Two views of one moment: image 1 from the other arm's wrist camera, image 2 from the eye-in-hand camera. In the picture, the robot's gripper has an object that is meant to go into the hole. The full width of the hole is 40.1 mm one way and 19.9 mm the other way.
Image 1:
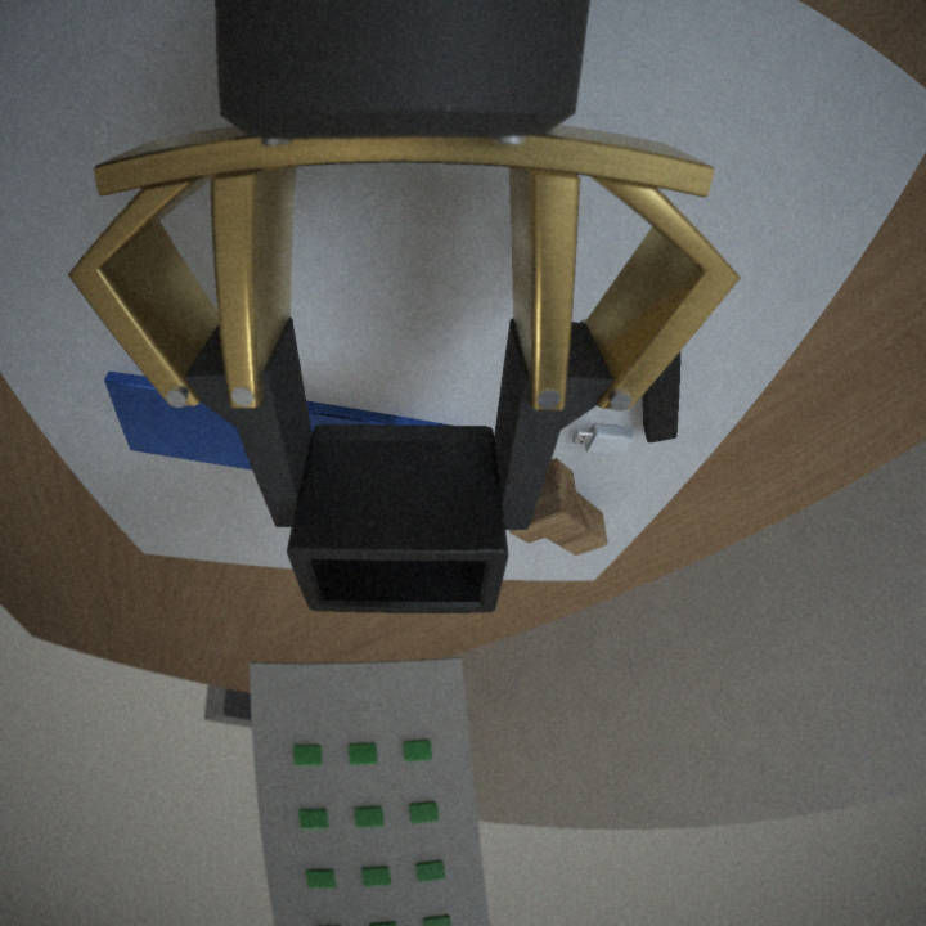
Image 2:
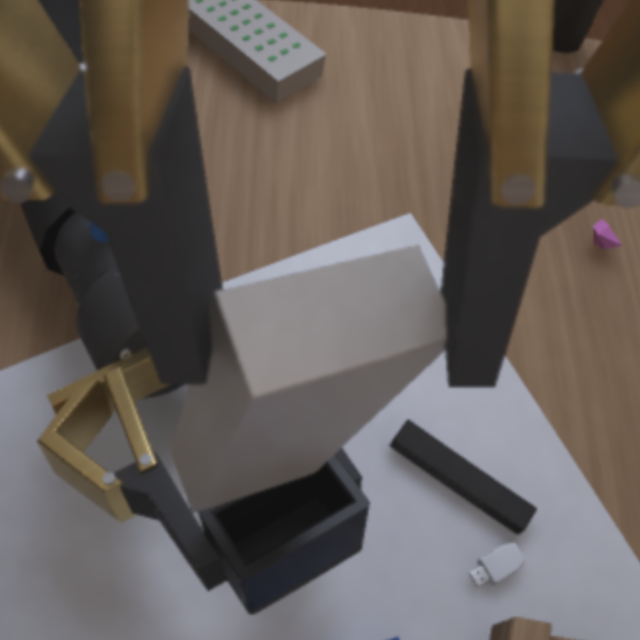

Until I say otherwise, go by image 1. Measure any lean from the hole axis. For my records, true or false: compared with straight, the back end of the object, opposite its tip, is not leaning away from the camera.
False

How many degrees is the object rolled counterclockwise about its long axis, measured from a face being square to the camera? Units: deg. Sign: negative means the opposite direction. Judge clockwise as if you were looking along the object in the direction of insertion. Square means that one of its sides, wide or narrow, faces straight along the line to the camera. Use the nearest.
-1.9

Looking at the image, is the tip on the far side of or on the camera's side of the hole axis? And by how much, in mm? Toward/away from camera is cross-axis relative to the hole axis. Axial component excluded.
8 mm to the camera's side

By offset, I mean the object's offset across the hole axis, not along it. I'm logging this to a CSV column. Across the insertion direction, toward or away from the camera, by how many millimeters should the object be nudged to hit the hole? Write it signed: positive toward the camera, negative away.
-8

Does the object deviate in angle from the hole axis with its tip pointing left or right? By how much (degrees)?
5.8° left

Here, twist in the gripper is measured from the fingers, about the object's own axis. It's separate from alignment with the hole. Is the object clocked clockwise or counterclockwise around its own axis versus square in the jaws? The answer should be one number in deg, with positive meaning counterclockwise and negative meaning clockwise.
+23.5

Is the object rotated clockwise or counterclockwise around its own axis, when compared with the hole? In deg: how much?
8.9° clockwise

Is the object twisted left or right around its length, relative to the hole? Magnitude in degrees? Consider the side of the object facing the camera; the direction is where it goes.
8.9° right
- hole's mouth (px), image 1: (398, 585)
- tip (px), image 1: (354, 665)
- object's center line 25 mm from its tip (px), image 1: (364, 787)
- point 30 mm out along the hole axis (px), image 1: (396, 706)
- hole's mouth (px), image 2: (283, 506)
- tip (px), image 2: (243, 463)
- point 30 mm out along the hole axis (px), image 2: (281, 464)
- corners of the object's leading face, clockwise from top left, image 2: (170, 452), (291, 415), (314, 472), (192, 513)
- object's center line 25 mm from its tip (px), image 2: (257, 441)
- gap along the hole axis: 24 mm
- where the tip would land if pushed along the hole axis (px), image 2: (248, 497)
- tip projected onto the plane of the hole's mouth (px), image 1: (361, 565)
